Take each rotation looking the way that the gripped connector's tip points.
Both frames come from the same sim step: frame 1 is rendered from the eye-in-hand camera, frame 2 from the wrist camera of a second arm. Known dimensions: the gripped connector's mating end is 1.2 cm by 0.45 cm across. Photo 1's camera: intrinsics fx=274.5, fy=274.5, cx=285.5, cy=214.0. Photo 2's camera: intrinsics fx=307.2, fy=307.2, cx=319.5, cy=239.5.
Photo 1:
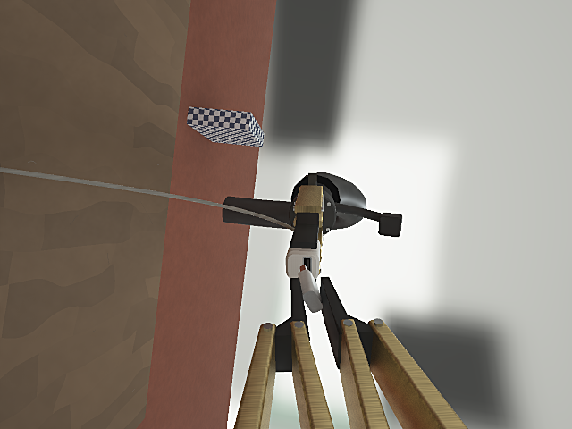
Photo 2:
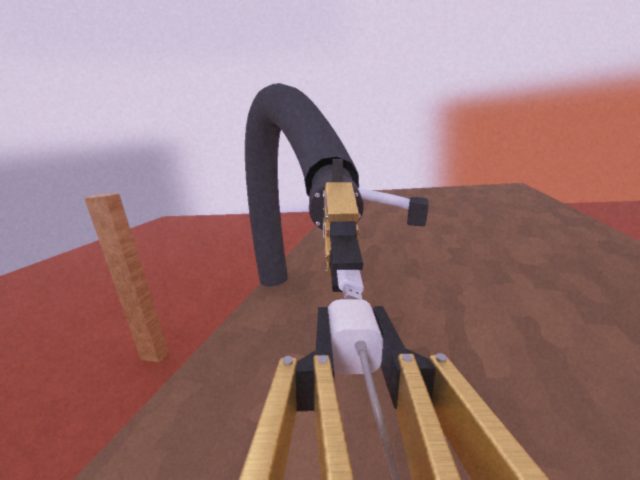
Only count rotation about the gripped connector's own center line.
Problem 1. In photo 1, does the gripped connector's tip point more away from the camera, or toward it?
Away

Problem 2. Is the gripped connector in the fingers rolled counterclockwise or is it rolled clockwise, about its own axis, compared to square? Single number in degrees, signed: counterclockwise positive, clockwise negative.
27.6
